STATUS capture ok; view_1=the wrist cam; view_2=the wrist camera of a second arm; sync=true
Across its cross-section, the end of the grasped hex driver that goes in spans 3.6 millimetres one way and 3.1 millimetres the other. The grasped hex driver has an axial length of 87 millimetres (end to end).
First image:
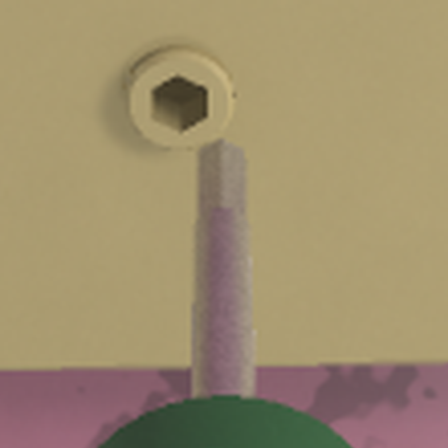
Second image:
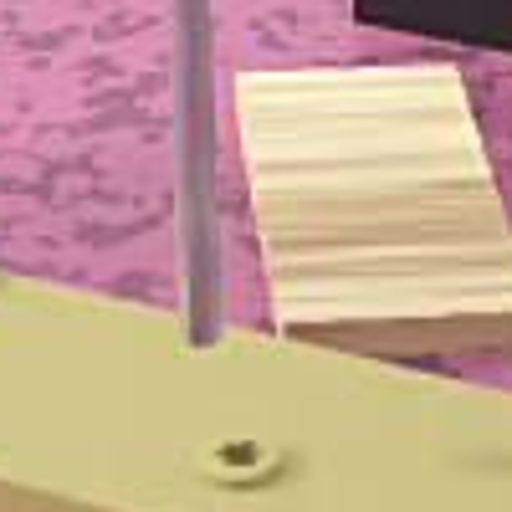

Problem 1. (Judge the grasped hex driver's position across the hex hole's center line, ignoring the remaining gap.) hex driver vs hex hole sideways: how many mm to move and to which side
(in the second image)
3.4 mm, right
